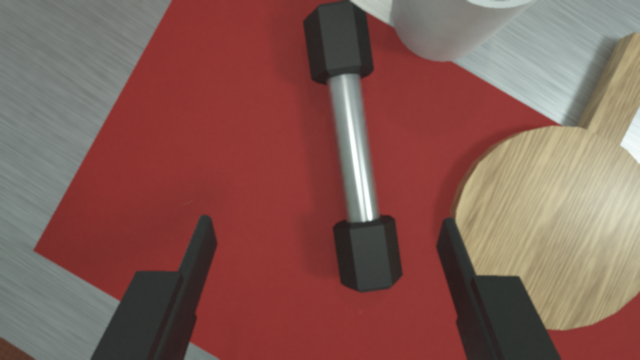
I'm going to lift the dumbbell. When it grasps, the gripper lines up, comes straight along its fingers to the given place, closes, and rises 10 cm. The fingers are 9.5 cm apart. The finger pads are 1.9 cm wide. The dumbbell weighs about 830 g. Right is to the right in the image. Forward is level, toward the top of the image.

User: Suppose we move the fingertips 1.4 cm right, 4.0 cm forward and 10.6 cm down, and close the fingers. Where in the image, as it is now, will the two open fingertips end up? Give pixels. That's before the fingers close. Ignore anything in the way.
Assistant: (280, 149) and (414, 150)

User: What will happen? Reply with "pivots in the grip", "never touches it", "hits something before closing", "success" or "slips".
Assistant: success

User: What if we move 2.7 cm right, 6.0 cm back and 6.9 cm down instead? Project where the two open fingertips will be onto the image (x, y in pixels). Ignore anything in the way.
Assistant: (293, 307) and (447, 310)

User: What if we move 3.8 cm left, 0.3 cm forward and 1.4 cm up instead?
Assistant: (107, 228) and (349, 231)
